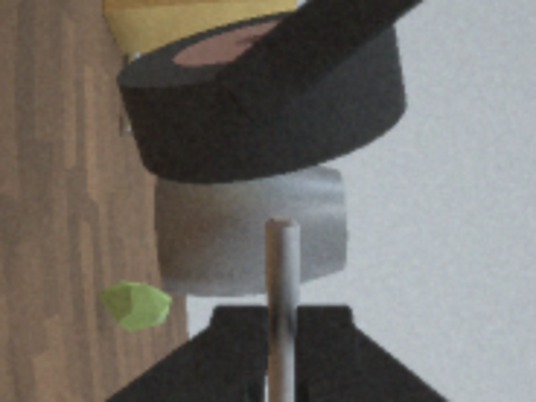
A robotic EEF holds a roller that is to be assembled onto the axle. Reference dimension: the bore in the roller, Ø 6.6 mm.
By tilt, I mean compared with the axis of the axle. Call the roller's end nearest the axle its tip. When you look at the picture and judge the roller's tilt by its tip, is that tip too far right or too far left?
The tip is too far right.

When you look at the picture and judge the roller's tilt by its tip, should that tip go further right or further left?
The tip should go further left.

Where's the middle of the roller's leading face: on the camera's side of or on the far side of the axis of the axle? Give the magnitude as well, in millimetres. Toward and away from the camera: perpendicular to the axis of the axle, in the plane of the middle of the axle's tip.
Hard to tell from this view: somewhere between 9 mm to the camera's side and 3 mm to the far side. I'd look again from closer, or from another side.

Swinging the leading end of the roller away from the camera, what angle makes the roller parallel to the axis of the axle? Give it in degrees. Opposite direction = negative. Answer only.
-15.8

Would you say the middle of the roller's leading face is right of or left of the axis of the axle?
Left
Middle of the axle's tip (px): [282, 218]
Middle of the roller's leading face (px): [273, 126]
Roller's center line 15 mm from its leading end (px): [253, 44]
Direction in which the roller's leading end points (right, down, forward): [0.20, 0.81, 0.55]
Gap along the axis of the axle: 17 mm
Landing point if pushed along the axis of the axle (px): [273, 221]
